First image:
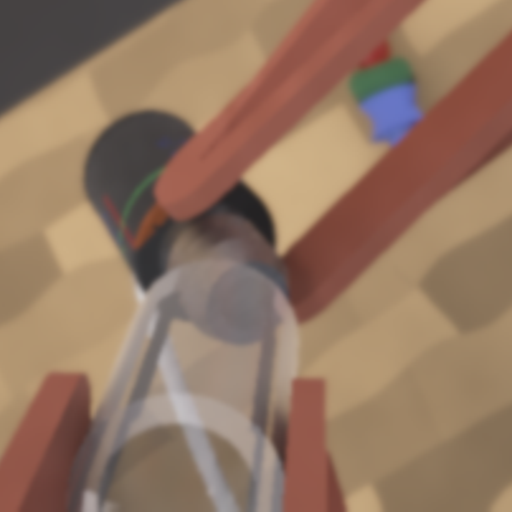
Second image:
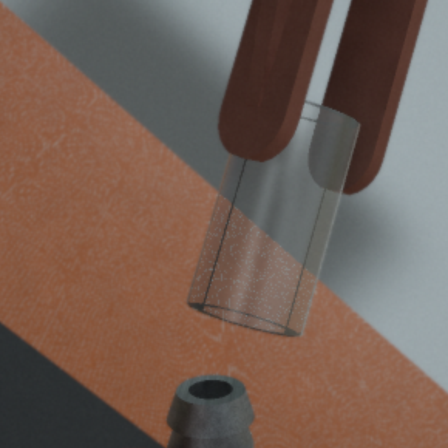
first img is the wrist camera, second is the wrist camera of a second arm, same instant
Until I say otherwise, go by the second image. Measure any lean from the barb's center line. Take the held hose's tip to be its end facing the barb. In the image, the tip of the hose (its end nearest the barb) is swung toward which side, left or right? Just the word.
left
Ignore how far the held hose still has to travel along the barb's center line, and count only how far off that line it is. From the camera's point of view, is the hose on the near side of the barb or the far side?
The far side.
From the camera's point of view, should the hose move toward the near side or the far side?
Toward the near side.
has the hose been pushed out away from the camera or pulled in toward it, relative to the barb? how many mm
pushed out away from the camera, 4.7 mm
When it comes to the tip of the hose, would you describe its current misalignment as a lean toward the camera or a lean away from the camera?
Toward
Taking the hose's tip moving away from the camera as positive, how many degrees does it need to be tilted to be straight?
13°
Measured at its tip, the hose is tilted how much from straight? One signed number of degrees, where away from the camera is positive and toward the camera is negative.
-13°
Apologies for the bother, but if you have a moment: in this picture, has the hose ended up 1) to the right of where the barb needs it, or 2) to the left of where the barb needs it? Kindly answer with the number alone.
1
